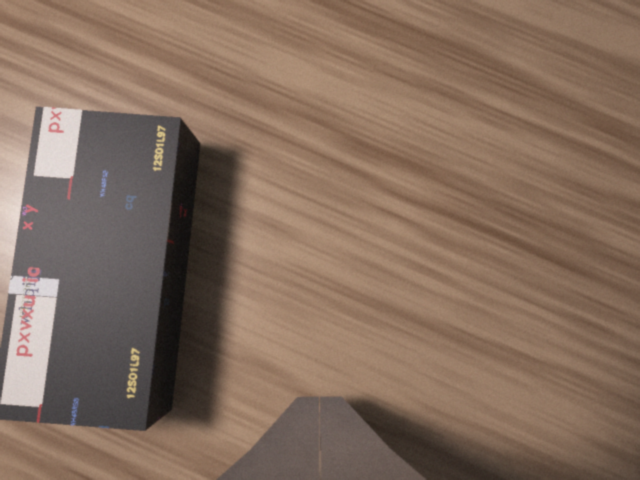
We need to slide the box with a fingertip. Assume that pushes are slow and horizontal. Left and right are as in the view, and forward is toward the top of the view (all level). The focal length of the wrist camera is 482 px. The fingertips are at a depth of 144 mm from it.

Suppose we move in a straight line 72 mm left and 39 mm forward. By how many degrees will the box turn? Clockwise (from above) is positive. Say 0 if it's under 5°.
32

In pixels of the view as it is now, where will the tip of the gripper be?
[86, 274]

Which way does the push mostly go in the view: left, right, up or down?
left

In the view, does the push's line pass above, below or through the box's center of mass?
Below it
